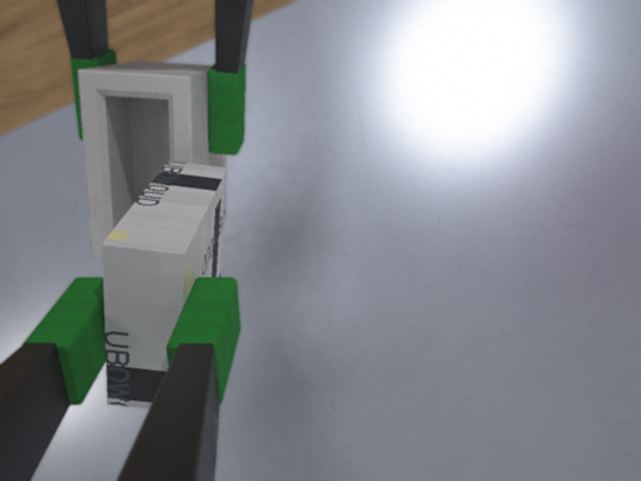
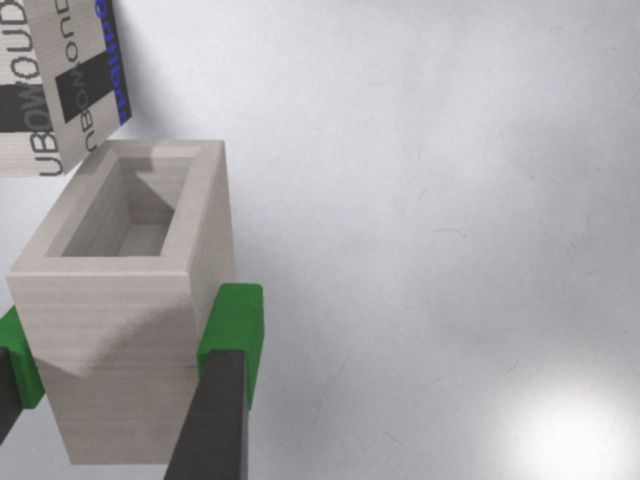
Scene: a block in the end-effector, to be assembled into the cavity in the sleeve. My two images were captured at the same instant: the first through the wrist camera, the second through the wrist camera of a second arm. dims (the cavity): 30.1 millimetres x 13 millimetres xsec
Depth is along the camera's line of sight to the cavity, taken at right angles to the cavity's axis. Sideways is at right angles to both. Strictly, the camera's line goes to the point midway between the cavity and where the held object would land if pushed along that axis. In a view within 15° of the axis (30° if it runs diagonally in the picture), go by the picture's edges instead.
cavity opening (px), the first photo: (138, 172)
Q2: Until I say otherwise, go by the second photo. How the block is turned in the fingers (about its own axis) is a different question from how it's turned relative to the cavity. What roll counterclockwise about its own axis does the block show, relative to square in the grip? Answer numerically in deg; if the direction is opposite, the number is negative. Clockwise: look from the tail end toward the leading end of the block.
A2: -8
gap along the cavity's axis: 3.2 mm
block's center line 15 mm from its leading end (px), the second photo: (45, 47)
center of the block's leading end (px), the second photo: (67, 143)
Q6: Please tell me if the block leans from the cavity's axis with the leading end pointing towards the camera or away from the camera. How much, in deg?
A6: 6° towards
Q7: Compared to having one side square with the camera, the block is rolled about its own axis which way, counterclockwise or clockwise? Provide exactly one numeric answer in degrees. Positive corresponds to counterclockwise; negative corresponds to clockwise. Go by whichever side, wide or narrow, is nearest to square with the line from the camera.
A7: -27
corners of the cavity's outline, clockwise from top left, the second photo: (116, 150), (192, 150), (157, 250), (56, 251)
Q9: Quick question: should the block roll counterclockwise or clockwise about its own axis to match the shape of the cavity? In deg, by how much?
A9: 4° counterclockwise
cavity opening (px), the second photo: (134, 193)
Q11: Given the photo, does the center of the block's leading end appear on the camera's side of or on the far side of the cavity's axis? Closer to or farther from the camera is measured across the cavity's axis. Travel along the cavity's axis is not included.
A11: far side
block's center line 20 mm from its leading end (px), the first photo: (172, 276)
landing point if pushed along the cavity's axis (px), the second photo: (71, 161)
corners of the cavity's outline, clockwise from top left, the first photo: (102, 96), (166, 100), (170, 242), (111, 238)
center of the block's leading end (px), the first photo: (195, 230)
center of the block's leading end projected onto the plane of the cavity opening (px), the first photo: (199, 226)
